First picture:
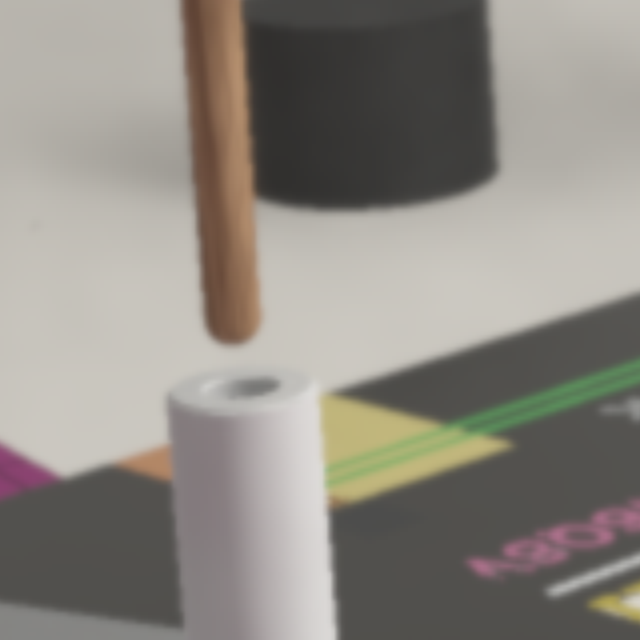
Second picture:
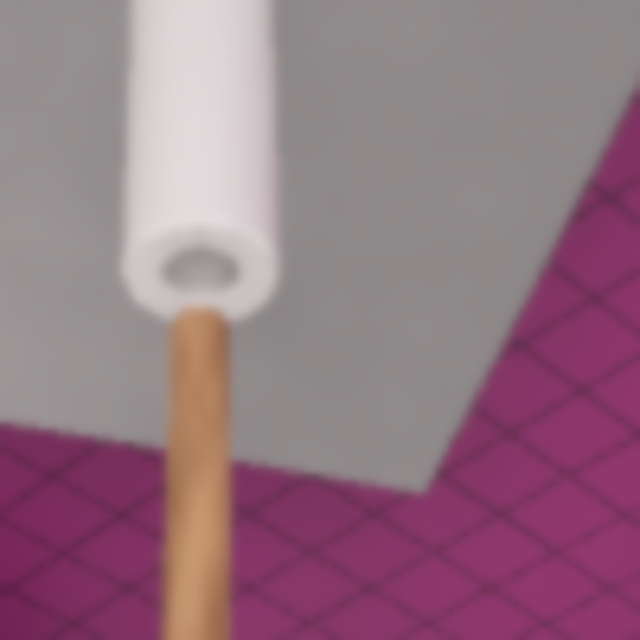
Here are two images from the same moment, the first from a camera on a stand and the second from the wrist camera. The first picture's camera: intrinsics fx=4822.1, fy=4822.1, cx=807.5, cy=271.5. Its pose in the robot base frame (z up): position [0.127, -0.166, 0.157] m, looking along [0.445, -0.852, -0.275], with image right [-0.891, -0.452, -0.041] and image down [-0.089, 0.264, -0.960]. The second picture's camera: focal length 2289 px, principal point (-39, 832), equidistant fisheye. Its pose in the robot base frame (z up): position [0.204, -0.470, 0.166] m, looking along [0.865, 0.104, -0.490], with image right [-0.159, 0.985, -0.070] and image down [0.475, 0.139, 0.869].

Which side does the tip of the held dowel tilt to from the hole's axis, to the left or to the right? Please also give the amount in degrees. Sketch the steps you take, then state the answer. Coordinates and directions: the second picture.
Tip at (201, 311)
20 mm back along its center line: (197, 541)
If it were straight, that would be at (198, 542)
The difference has a component of 0.6 px to the left
At about 15.69 px/mm, that's 0.6 / 15.69 = 0.0 mm
Its tail end leans asin(0.0 / 20) = 0° that way
Answer: 0°

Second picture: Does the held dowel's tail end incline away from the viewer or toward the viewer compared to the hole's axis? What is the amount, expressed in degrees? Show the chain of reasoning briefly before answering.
If it were straight, the held dowel would be seen about 47° from end-on
It's seen about 47° from end-on
Its tail end leans 47 - 47 = 0°
Answer: 0°
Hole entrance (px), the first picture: (241, 386)
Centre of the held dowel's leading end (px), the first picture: (234, 344)
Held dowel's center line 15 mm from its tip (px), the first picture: (219, 143)
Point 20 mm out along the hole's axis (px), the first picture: (220, 118)
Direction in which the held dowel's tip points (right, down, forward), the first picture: [0.04, 0.96, 0.27]
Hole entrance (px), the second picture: (201, 275)
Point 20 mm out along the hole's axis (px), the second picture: (198, 500)
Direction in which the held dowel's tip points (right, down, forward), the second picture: [0.07, -0.87, 0.49]
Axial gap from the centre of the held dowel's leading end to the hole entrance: 3.2 mm
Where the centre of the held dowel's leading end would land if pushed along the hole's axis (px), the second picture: (201, 278)
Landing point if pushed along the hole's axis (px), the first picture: (237, 386)
